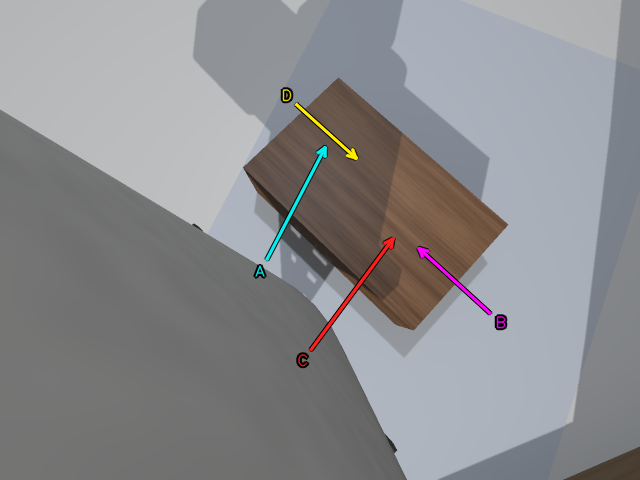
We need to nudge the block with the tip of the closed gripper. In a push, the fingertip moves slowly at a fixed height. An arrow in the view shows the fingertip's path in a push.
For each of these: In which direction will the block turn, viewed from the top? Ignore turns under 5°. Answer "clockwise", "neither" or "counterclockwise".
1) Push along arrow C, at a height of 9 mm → counterclockwise
